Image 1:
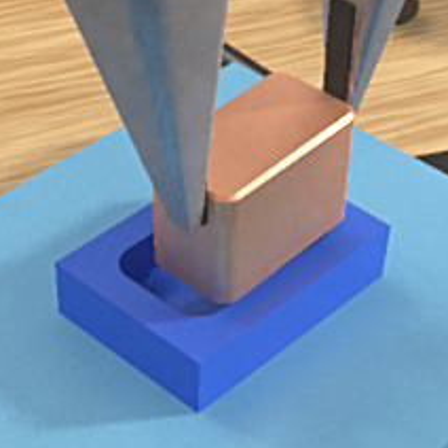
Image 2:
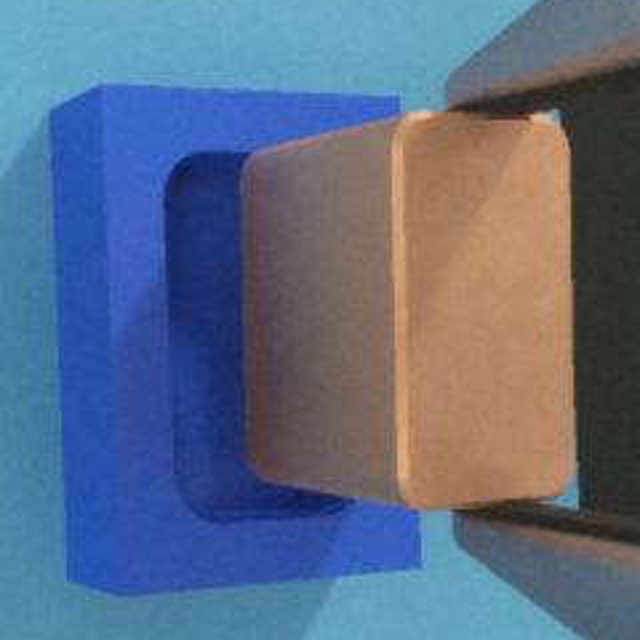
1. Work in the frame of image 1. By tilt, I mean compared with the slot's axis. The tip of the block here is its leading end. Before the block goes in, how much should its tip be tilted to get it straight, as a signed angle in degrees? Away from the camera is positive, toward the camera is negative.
-2°

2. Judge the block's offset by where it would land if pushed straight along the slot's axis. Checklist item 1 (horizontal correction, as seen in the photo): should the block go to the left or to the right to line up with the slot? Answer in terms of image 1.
Left

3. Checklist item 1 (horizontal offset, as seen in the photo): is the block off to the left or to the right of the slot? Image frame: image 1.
Right

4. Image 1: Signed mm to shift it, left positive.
4.8 mm

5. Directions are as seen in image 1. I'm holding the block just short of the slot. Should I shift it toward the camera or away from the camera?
I should shift it away from the camera.

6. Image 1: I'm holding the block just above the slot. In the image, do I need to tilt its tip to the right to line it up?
No

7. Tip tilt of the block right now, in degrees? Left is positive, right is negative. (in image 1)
-2°

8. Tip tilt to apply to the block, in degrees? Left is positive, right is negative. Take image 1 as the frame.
+2°
